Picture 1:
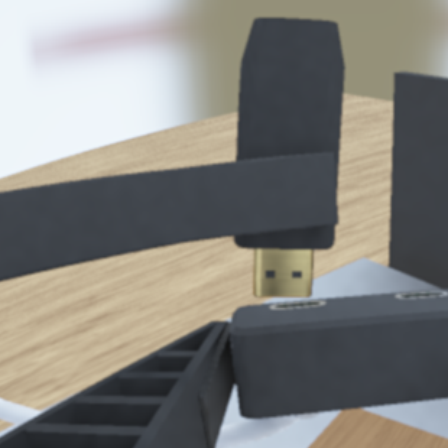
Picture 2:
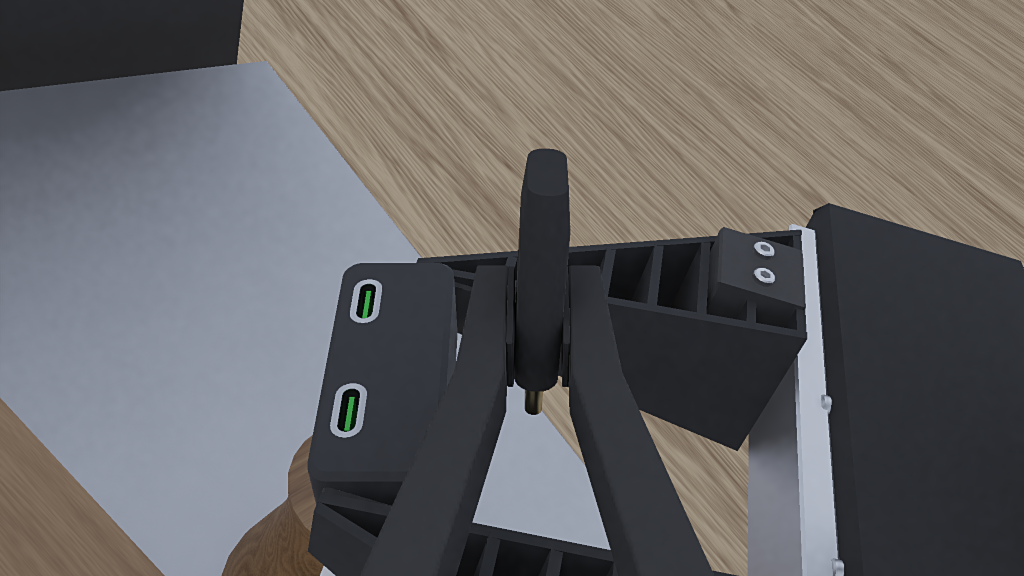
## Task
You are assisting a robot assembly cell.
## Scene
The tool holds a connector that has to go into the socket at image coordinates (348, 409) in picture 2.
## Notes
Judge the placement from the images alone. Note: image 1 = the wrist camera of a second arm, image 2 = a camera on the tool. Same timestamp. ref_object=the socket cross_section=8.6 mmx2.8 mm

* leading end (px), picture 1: x=282, y=296
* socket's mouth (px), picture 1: x=297, y=305
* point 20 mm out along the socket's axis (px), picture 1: x=290, y=198
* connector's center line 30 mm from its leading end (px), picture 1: x=292, y=78
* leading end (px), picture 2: x=533, y=395
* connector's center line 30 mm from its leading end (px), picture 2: x=544, y=224
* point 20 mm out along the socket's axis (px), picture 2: x=331, y=318
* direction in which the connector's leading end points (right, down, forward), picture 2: [-0.03, 0.79, 0.61]
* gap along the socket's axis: 7.8 mm
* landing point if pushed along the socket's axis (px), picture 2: x=532, y=429
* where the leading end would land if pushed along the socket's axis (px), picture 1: x=286, y=349
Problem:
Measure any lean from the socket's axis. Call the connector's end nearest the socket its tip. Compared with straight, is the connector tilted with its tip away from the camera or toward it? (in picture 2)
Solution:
It's tilted with its tip toward the camera.
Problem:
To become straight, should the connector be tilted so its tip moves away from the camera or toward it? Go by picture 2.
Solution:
It should be tilted so its tip moves away from the camera.
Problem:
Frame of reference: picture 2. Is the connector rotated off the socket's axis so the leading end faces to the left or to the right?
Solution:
left
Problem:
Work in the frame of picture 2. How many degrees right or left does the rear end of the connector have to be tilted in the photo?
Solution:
2.9° left.
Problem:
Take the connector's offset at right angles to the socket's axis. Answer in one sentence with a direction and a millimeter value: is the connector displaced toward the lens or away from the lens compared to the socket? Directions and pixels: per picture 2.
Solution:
It is displaced 7.3 mm toward the lens.
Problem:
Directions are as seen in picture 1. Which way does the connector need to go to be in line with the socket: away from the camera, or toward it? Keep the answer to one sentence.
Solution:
It needs to go away from the camera.
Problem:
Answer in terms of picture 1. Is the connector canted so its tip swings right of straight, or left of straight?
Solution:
Left
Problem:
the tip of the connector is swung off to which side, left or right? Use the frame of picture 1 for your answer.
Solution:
left
